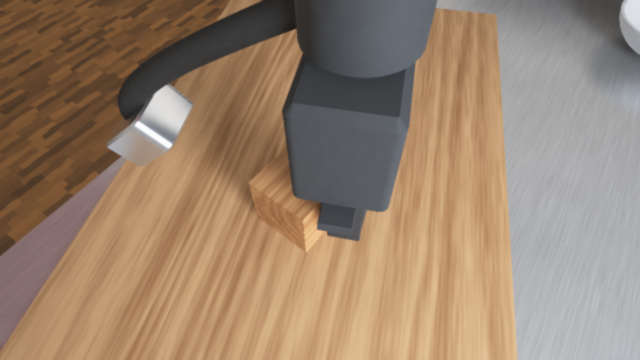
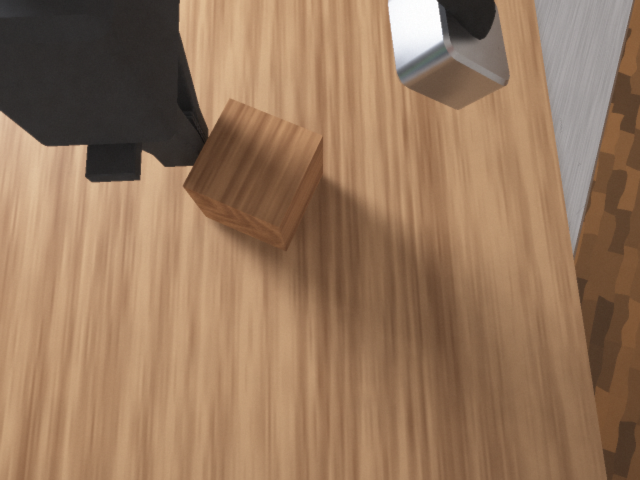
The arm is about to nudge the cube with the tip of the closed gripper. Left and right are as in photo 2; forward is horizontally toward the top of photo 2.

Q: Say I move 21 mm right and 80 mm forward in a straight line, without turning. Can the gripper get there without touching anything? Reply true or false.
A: true
